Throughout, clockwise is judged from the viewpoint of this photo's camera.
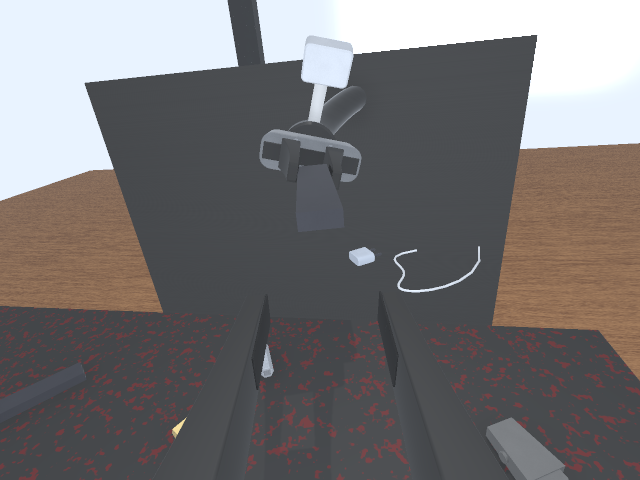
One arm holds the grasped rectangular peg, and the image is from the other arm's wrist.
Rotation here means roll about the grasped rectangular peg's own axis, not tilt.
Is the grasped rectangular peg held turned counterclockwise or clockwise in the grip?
counterclockwise
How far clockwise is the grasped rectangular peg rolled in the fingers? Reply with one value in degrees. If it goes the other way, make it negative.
-16
